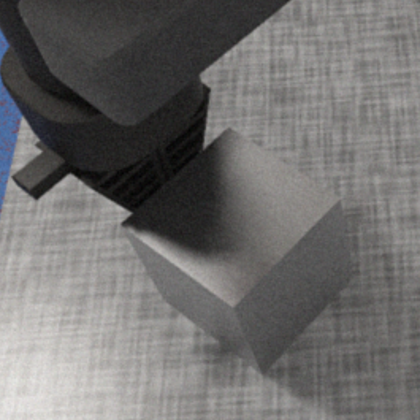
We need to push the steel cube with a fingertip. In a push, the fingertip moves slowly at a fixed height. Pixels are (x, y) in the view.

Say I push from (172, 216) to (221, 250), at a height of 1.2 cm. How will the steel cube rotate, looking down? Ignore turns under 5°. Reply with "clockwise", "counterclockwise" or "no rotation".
no rotation
